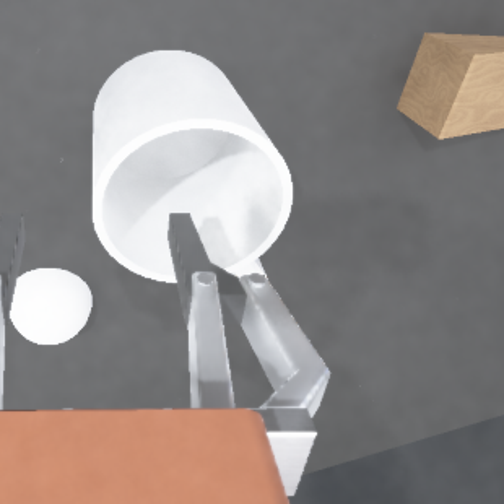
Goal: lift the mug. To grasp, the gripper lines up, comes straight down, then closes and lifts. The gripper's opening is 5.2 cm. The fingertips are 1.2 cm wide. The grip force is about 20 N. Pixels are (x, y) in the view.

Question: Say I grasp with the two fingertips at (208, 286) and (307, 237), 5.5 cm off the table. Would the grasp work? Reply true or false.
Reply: true
